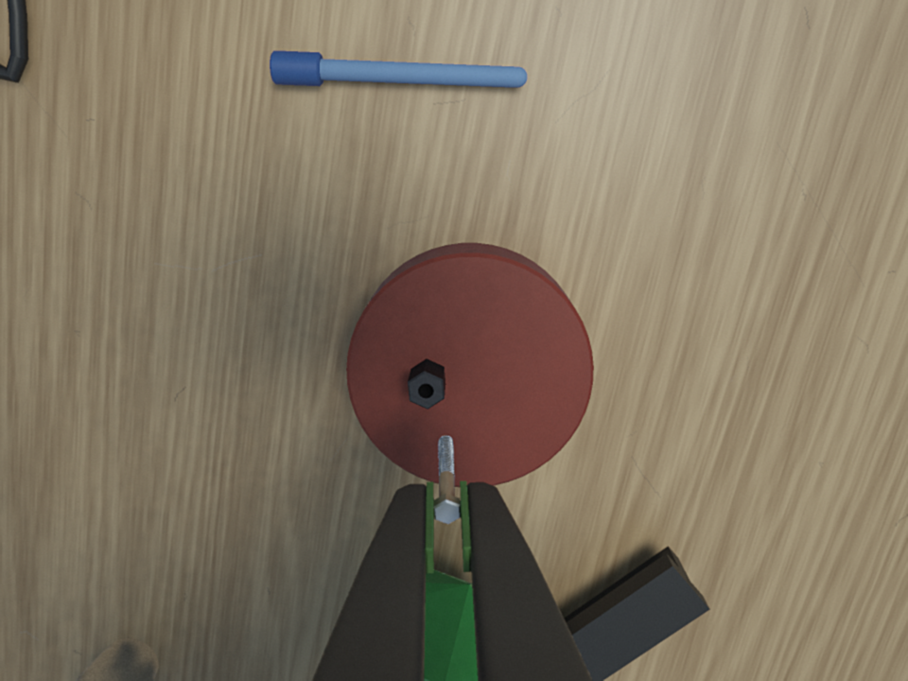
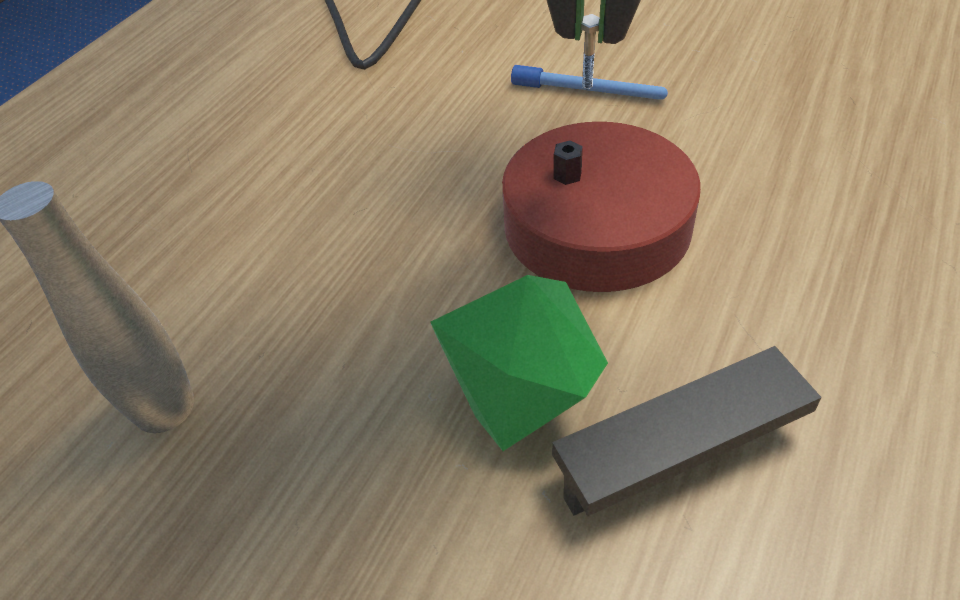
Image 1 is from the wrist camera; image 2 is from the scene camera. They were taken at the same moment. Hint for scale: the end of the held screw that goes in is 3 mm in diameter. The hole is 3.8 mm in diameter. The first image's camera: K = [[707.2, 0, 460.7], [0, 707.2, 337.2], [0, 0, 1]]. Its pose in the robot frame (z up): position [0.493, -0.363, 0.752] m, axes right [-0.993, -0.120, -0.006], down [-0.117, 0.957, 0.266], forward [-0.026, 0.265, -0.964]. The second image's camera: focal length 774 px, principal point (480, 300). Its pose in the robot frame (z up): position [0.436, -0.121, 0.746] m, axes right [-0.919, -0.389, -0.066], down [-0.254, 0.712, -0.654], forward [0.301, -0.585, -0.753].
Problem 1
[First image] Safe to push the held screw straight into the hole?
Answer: No. Swing the held screw's tail end 3° left and 9° closer to the camera, pivoting on its tip. Move the held screw 5.5 mm left and 1.4 mm closer to the camera. Then push it straight in.
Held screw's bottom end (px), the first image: (445, 441)
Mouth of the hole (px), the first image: (425, 391)
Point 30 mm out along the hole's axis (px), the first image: (417, 442)
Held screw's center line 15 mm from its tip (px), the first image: (446, 486)
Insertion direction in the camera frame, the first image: [0.01, -0.27, 0.96]
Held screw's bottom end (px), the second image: (587, 85)
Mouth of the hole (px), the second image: (568, 149)
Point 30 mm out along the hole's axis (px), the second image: (570, 63)
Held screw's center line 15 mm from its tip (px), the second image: (589, 43)
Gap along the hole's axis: 24.6 mm
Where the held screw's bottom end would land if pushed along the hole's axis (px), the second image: (584, 155)
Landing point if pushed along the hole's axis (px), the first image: (448, 399)

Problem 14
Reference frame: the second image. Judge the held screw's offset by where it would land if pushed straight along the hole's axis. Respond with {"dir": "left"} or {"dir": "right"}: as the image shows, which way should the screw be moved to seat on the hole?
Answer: {"dir": "left"}

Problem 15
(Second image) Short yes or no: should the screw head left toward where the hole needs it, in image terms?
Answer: Yes
